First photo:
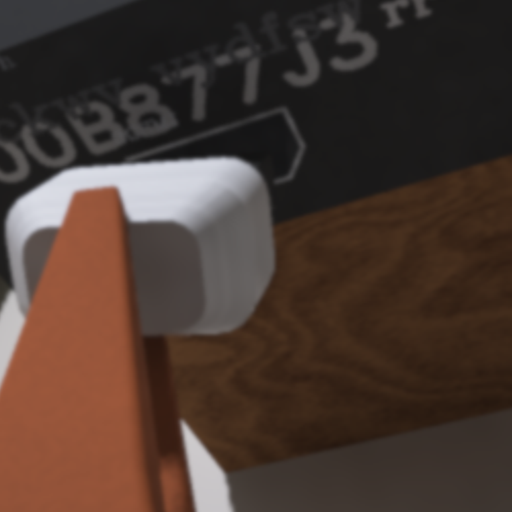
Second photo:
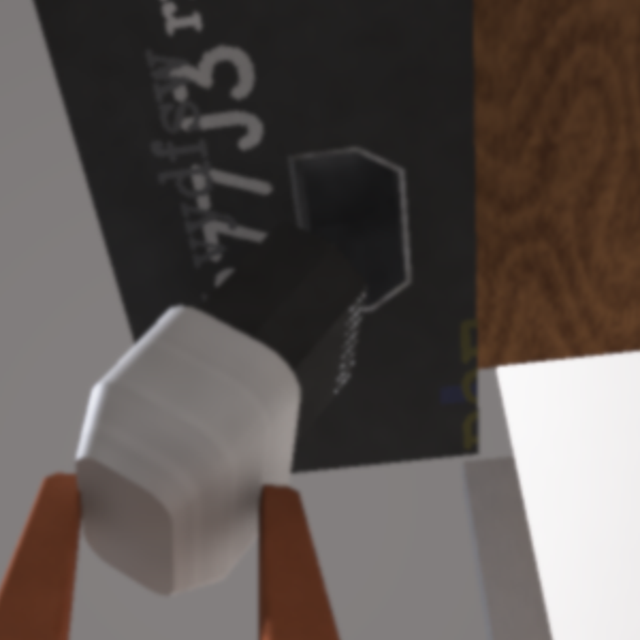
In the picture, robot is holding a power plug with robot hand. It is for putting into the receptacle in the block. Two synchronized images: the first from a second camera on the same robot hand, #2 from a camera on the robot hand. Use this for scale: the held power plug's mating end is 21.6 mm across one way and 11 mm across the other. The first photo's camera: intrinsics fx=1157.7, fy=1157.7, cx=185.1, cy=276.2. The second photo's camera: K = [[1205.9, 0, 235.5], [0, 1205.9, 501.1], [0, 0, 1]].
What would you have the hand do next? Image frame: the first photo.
Swing the power plug's tail end 12° to the right and 32° further from the camera, pivoting on its tip. Twist it 13° anticlockwise, as seen from its tail end. Shift the power plug 0.39 cm to the right and 0.35 cm further from the camera. Then guide it straight in.

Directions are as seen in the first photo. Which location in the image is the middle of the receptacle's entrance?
x=221, y=164

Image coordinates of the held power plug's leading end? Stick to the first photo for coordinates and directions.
x=192, y=198

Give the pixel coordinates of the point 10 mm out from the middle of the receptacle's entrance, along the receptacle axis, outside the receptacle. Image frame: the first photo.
x=222, y=217

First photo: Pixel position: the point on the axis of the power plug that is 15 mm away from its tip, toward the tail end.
x=164, y=227

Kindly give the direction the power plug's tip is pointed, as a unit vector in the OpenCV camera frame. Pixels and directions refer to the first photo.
[0.23, -0.29, 0.93]

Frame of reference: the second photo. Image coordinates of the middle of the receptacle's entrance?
x=353, y=234

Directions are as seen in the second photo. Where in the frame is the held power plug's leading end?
x=318, y=310

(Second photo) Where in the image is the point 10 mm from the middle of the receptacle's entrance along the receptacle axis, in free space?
x=358, y=289

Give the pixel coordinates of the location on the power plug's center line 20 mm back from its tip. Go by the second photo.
x=217, y=424

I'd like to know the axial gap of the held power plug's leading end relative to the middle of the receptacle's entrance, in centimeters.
1.00

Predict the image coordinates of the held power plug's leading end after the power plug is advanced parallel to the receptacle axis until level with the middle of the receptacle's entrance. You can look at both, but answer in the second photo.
x=314, y=254

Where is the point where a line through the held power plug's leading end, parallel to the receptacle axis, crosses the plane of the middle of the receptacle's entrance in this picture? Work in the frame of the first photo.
x=192, y=145
